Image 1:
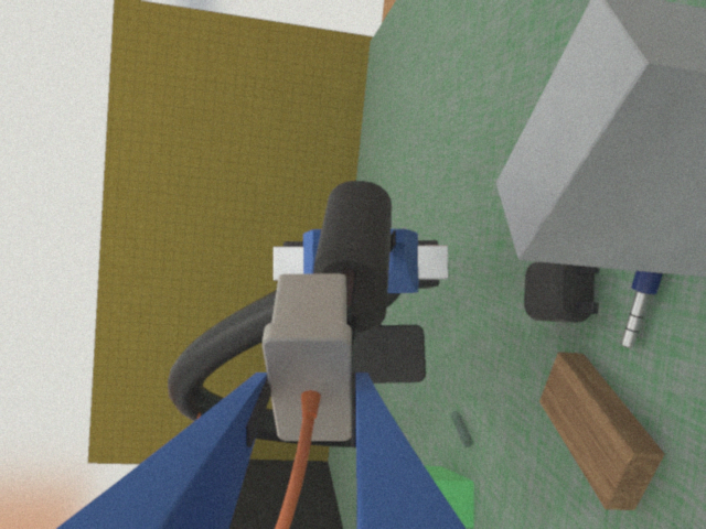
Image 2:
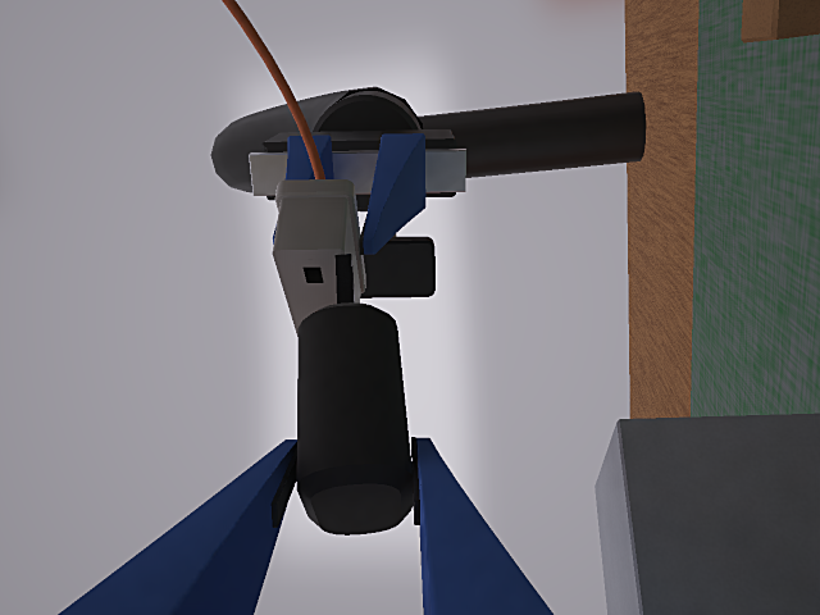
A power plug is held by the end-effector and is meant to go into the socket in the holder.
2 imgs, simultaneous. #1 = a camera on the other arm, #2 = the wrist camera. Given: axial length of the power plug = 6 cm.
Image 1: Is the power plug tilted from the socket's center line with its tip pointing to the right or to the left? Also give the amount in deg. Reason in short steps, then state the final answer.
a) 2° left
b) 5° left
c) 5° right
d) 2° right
Tip at [344, 339]
50 mm back along its center line: [358, 235]
If it were straight, that would be at [346, 235]
The difference has a component of 12.1 px to the right
At about 2.7 px/mm, that's 12.1 / 2.7 = 4.5 mm
Its back end leans asin(4.5 / 50) = 5° that way, so its tip points to the left
Answer: b
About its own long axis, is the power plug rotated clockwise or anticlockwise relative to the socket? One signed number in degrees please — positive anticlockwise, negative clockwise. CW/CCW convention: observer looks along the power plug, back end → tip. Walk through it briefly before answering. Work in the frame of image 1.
Across its tip, its midline runs from [338, 339] to [351, 339]
Matched to the socket, that would run from [338, 338] to [351, 339]
So it's rolled about 1° clockwise
Answer: -1
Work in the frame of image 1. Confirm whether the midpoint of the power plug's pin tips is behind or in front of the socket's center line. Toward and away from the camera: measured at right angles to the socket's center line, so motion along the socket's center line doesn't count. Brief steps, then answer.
Tip at [344, 339], socket at [315, 327]
Gap along the axis ≈ 0.3 mm
Pushed straight in, it lands at [344, 340]
Its miss has a component of 12.1 px away from the viewer
Scale that way ≈ 2.22 px/mm
Offset = 12.1 / 2.22 = 5.5 mm
Answer: behind
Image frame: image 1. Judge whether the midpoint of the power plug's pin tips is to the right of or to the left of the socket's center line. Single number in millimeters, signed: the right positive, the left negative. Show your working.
Tip at [344, 339], socket at [315, 327]
Gap along the axis ≈ 0.3 mm
Pushed straight in, it lands at [344, 340]
Its miss has a component of 29.6 px to the right
Scale that way ≈ 3.36 px/mm
Offset = 29.6 / 3.36 = 8.8 mm
Answer: 8.8
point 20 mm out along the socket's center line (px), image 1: [318, 280]
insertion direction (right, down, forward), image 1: [0.00, 0.67, -0.75]
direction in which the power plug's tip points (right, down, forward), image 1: [-0.09, 0.66, -0.74]
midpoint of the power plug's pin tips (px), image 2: [347, 287]
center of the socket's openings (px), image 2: [319, 300]
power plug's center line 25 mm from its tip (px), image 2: [351, 368]
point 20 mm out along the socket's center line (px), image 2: [313, 362]
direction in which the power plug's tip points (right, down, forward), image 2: [-0.10, -0.81, 0.58]
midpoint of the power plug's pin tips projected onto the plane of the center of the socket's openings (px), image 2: [347, 286]
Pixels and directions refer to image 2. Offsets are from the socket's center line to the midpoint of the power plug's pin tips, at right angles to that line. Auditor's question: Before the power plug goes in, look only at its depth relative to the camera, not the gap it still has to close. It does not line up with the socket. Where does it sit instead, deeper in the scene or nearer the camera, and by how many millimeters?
Nearer the camera, 7.3 mm
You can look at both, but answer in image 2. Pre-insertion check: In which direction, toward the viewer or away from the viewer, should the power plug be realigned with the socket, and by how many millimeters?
Away from the viewer, 7.3 mm
